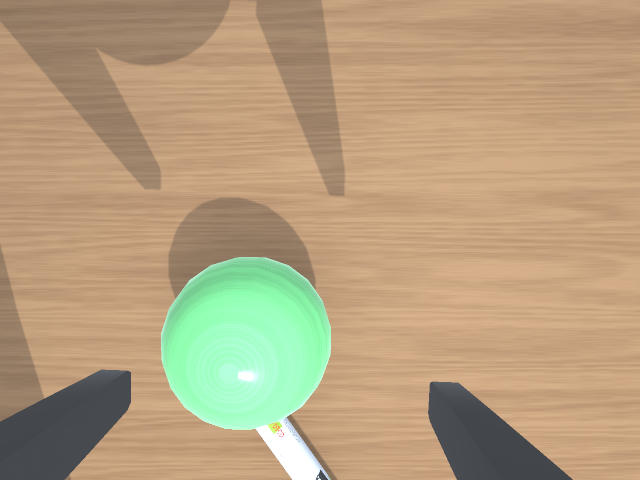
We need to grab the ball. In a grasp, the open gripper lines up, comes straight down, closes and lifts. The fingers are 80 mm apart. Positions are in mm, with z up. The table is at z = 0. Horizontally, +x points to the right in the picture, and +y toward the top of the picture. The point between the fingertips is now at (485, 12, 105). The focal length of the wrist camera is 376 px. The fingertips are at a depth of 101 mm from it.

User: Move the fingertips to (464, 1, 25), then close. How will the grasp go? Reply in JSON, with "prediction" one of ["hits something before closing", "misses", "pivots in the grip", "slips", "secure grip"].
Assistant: {"prediction": "secure grip"}

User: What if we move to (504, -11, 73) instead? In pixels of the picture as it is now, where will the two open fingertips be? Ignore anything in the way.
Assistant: (232, 408) and (456, 416)

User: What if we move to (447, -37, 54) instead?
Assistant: (105, 443) and (298, 450)

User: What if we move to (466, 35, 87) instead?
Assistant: (96, 286) and (353, 295)

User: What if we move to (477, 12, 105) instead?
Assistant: (100, 387) and (397, 398)

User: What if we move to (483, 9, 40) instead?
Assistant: (201, 323) and (382, 329)

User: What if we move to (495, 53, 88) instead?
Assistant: (186, 230) and (448, 239)

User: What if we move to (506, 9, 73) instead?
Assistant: (236, 352) and (464, 360)
